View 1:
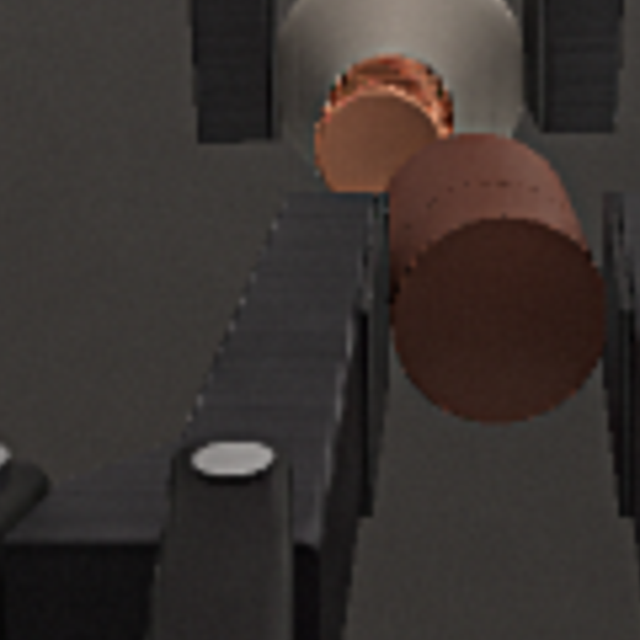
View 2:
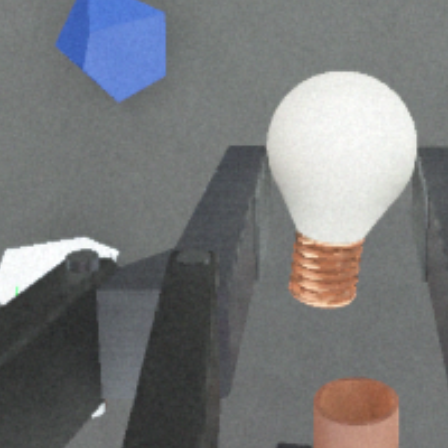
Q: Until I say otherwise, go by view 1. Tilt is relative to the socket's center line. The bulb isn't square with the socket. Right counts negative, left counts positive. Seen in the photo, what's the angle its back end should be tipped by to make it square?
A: 7°

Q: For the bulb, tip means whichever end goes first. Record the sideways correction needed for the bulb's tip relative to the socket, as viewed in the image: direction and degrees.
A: Right, 7°

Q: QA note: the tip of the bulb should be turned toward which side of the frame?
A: Right

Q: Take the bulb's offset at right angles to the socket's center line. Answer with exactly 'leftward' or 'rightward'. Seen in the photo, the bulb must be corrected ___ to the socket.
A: rightward

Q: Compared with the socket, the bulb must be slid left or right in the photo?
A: Right

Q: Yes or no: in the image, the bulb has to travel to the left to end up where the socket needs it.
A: No
